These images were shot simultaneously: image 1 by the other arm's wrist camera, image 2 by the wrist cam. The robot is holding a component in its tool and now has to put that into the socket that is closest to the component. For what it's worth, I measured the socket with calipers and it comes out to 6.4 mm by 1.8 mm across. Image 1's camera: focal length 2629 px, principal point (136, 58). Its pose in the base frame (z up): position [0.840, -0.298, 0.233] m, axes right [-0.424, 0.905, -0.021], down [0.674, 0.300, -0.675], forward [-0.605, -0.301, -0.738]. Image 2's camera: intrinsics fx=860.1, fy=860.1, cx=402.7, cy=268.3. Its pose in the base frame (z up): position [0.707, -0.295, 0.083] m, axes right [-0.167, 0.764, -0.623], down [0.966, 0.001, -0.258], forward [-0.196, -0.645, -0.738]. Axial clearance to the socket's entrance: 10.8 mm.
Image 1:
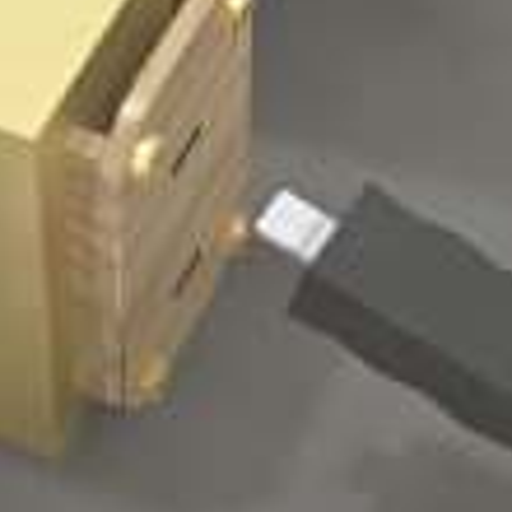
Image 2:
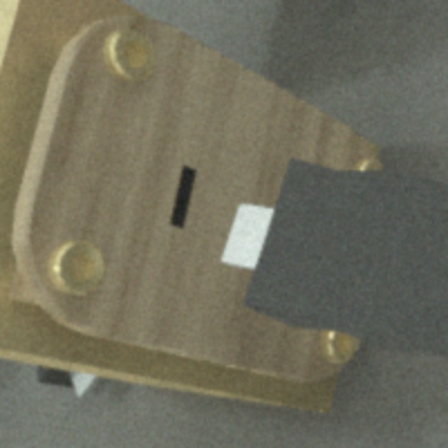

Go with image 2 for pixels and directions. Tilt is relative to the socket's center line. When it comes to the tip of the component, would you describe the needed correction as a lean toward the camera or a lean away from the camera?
Away
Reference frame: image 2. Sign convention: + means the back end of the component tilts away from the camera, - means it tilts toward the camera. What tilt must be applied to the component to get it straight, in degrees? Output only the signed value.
-10
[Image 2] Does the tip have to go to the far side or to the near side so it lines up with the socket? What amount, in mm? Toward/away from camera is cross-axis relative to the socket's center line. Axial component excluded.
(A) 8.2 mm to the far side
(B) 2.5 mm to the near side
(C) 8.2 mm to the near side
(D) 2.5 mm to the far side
D
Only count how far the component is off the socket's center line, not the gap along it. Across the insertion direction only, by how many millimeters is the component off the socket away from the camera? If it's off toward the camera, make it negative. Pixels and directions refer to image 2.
-2.5 mm
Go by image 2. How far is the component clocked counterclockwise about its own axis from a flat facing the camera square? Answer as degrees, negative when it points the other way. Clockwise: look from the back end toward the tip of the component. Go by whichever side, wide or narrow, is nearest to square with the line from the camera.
-13
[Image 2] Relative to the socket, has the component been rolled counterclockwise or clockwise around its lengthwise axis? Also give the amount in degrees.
clockwise, 3°
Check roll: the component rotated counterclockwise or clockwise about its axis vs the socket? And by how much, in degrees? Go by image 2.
clockwise, 3°
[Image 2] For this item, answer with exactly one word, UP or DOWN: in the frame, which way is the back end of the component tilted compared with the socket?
DOWN
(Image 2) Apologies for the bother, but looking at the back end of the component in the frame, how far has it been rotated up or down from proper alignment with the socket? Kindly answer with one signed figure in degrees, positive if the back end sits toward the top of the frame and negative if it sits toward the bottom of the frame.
-10°
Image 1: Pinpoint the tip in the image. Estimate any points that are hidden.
(267, 210)
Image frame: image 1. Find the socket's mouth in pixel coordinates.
(186, 150)
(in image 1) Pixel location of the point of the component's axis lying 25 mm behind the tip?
(490, 348)
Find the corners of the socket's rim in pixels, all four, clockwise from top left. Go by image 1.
(199, 122), (199, 133), (172, 178), (172, 167)
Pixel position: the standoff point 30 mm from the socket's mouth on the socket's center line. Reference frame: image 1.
(470, 247)
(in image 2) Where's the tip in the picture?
(233, 234)
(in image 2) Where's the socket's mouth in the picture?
(183, 196)
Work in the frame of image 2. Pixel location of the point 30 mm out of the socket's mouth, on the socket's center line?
(408, 176)
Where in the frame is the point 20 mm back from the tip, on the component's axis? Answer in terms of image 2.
(423, 268)
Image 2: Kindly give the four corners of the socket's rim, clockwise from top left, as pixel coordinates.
(183, 164), (197, 170), (183, 229), (169, 224)
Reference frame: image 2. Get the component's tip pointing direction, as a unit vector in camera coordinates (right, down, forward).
[-0.86, -0.16, 0.48]
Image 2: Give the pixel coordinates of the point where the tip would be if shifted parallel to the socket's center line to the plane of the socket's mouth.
(165, 236)
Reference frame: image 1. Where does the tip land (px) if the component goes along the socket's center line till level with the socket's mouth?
(167, 176)
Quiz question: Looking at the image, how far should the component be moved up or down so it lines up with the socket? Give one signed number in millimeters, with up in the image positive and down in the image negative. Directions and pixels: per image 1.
+3.0 mm
